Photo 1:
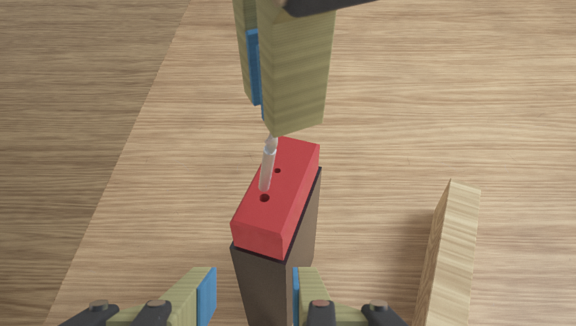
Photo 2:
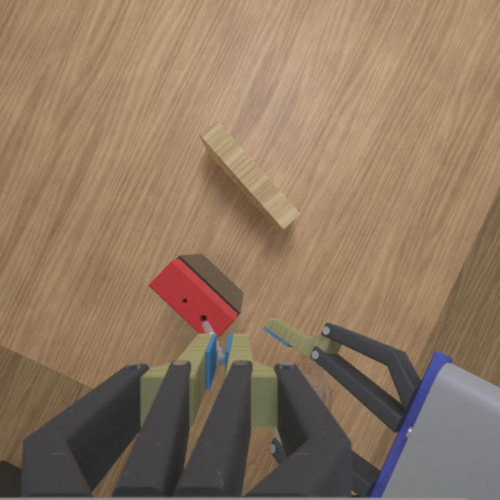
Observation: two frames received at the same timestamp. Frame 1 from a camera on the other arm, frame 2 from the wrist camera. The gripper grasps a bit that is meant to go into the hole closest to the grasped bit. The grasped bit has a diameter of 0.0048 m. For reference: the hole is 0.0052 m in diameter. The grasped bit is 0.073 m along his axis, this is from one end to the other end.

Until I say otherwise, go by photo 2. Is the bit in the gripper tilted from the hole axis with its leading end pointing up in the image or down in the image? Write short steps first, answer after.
Leading end at (205, 324)
50 mm back along its center line: (216, 345)
If it were straight, that would be at (190, 350)
The difference has a component of 3.0 px up in the image
At about 1.99 px/mm, that's 3.0 / 1.99 = 1.5 mm
Its rear end leans asin(1.5 / 50) = 2° that way, so its leading end points down in the image
Answer: down
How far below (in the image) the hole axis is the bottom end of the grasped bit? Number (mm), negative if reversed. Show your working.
Leading end at (205, 324), hole at (203, 318)
Gap along the axis ≈ 12.4 mm
Pushed straight in, it lands at (208, 319)
Its miss has a component of 1.4 px down in the image
Scale that way ≈ 1.4 px/mm
Offset = 1.4 / 1.4 = 1.0 mm
Answer: 1.0
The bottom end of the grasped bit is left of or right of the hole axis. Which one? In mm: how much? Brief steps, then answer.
Leading end at (205, 324), hole at (203, 318)
Gap along the axis ≈ 12.4 mm
Pushed straight in, it lands at (208, 319)
Its miss has a component of 4.9 px right
Scale that way ≈ 1.4 px/mm
Offset = 4.9 / 1.4 = 3.5 mm
Answer: right, 3.5 mm
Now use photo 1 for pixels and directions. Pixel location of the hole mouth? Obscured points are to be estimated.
(264, 197)
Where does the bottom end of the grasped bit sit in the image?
(263, 187)
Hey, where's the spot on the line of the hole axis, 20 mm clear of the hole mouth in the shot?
(261, 170)
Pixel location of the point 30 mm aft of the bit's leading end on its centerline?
(269, 152)
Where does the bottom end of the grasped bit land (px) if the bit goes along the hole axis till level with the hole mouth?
(265, 203)
